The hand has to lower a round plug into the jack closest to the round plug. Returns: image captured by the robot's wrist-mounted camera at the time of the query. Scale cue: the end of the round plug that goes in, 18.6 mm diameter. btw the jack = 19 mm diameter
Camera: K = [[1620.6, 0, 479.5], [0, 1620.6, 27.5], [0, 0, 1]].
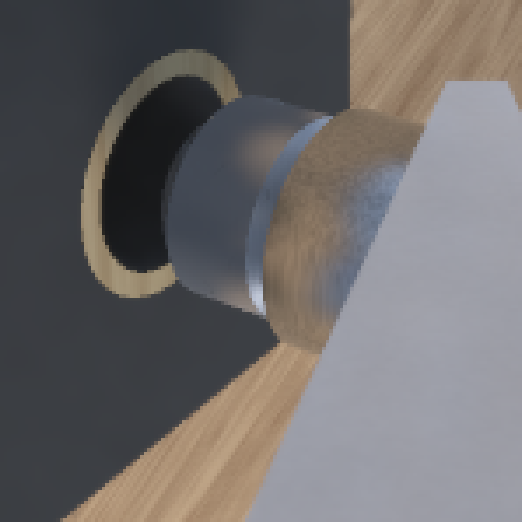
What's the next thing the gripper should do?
It's lined up and straight, so slide it straight in.
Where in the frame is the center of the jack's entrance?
(167, 173)
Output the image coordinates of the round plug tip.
(206, 186)
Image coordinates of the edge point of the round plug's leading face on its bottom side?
(183, 254)
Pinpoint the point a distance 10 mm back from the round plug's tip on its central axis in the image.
(297, 215)
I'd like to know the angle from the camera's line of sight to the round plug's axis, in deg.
57
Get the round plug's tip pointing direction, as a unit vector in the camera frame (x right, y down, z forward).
[-0.88, -0.21, 0.43]
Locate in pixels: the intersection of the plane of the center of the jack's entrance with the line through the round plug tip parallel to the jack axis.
(167, 174)
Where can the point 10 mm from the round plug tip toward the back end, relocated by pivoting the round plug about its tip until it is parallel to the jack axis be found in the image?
(297, 215)
